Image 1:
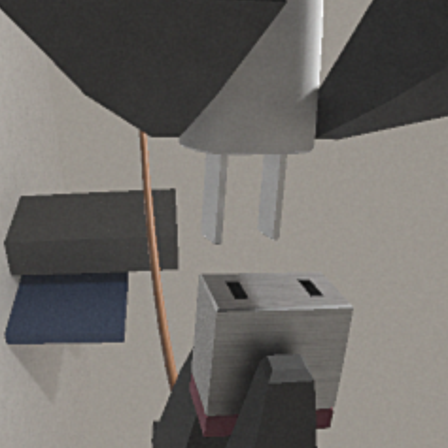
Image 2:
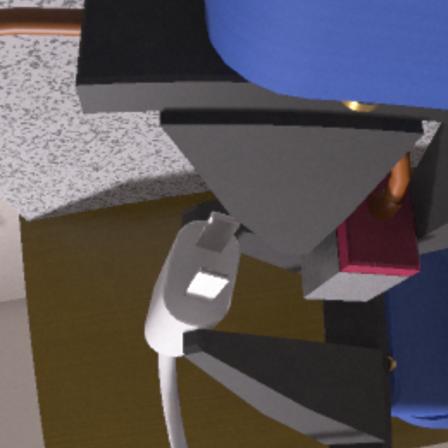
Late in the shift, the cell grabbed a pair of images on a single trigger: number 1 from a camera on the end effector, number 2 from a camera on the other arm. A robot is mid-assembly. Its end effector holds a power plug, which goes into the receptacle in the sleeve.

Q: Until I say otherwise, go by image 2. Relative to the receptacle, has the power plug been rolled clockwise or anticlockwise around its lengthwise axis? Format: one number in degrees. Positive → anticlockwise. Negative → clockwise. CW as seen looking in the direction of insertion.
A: 13
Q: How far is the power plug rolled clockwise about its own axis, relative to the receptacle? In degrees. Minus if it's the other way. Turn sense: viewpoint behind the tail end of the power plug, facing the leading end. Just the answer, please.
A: -13
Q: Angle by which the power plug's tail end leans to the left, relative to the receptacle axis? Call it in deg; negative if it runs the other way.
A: 1
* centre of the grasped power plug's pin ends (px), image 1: (239, 238)
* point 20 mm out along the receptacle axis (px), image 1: (285, 168)
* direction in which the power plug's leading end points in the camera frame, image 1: [-0.01, 0.95, 0.32]
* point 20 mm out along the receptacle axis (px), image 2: (299, 276)
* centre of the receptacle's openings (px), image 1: (274, 288)
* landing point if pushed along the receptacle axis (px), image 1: (239, 239)
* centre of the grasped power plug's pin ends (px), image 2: (220, 244)
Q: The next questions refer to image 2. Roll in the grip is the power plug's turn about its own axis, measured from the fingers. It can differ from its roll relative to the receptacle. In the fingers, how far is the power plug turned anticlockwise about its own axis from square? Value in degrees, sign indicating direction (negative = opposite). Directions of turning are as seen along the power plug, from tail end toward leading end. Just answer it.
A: 13
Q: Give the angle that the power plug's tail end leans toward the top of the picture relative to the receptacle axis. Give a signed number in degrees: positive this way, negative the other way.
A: -1
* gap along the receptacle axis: 0 mm
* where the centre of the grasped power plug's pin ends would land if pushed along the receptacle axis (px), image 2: (221, 244)
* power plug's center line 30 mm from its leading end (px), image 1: (250, 84)
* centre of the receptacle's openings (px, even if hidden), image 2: (331, 250)
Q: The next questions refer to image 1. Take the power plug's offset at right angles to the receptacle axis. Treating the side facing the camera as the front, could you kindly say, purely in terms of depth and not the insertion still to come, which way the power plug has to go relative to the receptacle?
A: Toward the front
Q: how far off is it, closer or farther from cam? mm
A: farther, 23 mm
